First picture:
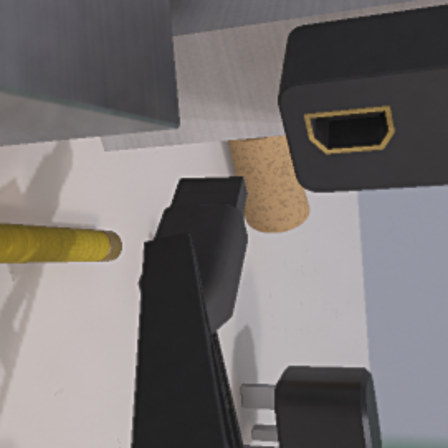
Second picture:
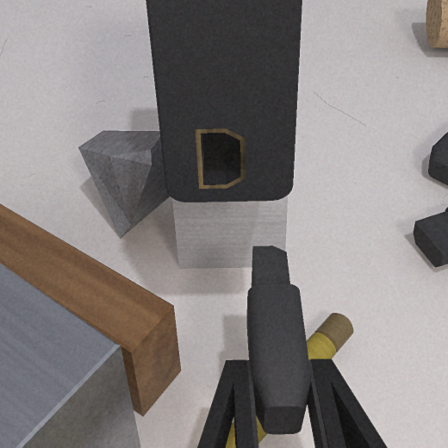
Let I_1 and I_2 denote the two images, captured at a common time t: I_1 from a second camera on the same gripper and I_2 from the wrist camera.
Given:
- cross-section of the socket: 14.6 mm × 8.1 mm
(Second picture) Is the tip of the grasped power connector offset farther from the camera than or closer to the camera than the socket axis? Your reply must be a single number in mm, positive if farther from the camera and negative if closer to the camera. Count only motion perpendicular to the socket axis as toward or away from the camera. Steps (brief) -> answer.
The second picture: tip at [268, 265], socket at [221, 159]
The first picture: tip at [214, 190], socket at [350, 131]
Let g be the gap along the axis, d the offset away from the second picture's camera, and s the offset to the right in the second picture
s ≈ 9.2 mm
In the second picture it looks 24.5 mm out along the axis: 0.66 g + 0.75 d - 0.03 s = 24.5
In the first picture it looks -27.8 mm across the axis (right is positive): -0.98 d + 0.2 s = -27.8
Solving: g = 3.2 mm, d = 30.2 mm
Final answer: 30.2

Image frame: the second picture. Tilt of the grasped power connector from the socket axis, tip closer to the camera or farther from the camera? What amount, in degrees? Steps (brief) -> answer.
If it were straight, the grasped power connector would be seen about 50° from end-on
It's seen about 52° from end-on
Its rear end leans 52 - 50 = 2° farther from the camera, so its tip points closer to the camera
Final answer: 2° closer

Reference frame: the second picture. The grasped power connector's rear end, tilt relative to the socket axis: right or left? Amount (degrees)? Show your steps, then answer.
Tip at [268, 265]
30 mm back along its center line: [279, 384]
If it were straight, that would be at [277, 382]
The difference has a component of 2.5 px right
At about 5.05 px/mm, that's 2.5 / 5.05 = 0.5 mm
Its rear end leans asin(0.5 / 30) = 1° that way, so its tip points left
Final answer: 1° right
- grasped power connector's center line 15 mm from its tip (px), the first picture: [201, 237]
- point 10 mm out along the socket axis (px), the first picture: [350, 159]
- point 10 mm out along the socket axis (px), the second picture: [221, 192]
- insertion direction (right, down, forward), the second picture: [0.03, -0.64, 0.77]
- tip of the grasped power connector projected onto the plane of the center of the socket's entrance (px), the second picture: [267, 254]
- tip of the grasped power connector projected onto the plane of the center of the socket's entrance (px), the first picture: [217, 181]

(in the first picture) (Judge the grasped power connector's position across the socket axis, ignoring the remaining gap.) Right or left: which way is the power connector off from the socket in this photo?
It's off to the left.

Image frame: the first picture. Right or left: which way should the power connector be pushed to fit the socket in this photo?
It should be pushed to the right.
